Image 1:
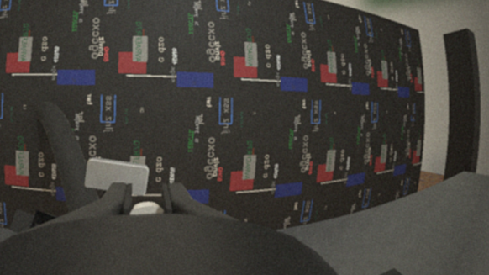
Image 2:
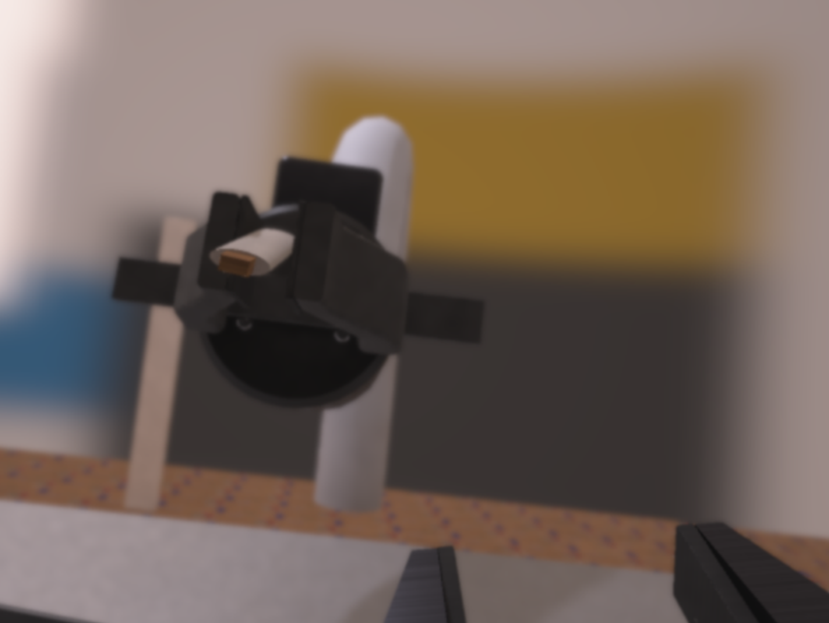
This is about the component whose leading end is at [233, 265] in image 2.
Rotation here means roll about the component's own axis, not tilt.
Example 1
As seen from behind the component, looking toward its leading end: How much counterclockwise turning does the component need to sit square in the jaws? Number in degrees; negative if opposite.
-7

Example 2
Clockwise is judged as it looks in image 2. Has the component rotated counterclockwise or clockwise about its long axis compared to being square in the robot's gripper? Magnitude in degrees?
clockwise, 7°

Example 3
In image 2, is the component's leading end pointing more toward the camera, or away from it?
toward

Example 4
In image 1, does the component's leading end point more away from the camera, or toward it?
away
